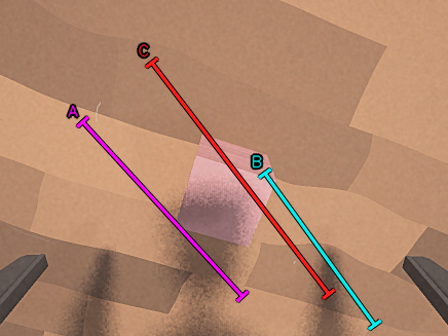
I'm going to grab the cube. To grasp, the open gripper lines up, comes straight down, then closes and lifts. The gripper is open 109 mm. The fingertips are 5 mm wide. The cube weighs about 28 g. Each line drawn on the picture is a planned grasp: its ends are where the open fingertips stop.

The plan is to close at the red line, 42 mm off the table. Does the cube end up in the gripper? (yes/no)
no
